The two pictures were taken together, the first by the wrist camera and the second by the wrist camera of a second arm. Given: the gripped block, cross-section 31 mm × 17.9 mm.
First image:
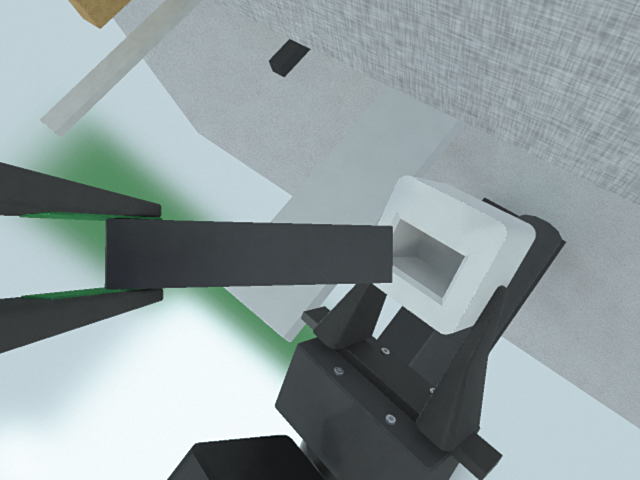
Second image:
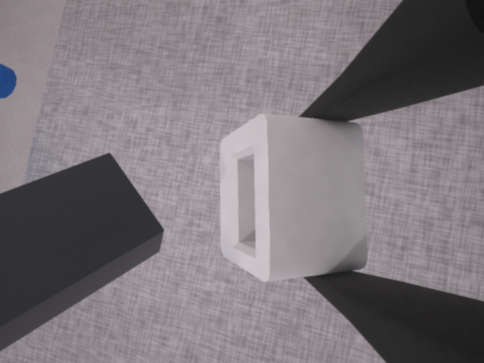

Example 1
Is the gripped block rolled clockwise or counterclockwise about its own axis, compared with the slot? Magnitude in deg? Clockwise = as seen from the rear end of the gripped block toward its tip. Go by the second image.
28° counterclockwise
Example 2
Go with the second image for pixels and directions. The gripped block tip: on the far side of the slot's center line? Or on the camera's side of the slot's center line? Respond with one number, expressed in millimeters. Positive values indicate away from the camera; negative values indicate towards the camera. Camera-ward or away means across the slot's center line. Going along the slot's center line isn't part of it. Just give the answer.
+2.6
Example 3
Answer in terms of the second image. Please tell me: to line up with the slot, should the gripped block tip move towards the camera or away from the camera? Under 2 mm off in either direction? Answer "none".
Towards
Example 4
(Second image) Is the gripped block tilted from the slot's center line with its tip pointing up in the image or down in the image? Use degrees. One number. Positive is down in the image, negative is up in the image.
-26
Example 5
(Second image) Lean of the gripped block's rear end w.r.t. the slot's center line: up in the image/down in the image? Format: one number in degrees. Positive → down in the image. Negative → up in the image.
+26
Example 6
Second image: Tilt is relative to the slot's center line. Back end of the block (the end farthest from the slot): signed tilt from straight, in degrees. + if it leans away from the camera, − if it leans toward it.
-14°
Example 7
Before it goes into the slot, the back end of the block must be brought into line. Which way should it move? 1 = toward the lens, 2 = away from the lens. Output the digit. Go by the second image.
2
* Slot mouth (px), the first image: [418, 257]
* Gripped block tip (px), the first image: [371, 253]
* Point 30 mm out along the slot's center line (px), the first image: [377, 259]
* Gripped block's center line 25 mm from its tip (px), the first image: [302, 253]
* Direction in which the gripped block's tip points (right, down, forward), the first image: [0.94, 0.01, 0.34]
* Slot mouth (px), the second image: [242, 200]
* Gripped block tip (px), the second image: [136, 203]
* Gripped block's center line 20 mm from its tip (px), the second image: [71, 235]
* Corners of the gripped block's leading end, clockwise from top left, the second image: [111, 153], [164, 229], [160, 249], [114, 182]
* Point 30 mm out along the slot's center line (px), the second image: [154, 202]
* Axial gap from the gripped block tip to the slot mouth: 35.5 mm
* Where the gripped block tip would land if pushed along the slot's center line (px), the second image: [239, 201]
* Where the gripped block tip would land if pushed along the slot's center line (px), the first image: [420, 251]
